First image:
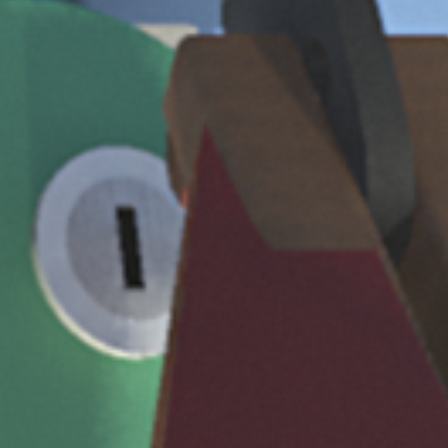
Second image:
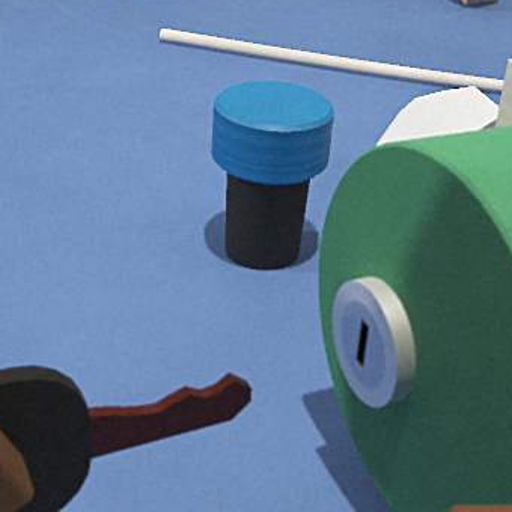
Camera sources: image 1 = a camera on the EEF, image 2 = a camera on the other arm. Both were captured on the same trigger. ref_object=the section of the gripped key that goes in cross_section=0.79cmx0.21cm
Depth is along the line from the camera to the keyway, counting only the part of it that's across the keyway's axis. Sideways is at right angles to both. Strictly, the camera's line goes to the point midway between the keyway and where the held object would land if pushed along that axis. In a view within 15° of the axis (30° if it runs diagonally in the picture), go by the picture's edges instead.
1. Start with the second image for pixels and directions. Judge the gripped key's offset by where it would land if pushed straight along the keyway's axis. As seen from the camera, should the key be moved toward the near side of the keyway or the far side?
near

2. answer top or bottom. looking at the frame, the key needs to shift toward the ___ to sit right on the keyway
top

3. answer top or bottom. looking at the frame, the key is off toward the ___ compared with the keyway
bottom
